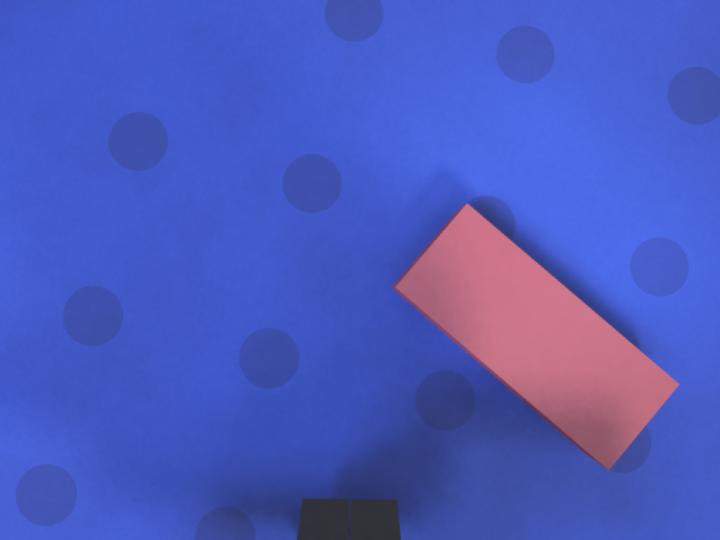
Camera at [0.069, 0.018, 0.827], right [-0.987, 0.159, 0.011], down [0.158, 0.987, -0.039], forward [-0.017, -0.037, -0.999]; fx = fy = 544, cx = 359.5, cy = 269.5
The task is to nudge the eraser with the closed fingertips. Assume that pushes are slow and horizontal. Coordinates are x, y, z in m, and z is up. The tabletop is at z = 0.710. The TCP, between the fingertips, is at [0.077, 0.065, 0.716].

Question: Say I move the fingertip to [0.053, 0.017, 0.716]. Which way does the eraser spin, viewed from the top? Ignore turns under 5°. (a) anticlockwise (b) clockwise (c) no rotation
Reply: b

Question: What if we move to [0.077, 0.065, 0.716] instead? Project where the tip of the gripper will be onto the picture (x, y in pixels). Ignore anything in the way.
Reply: [348, 527]

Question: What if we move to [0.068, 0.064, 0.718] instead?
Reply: [394, 519]
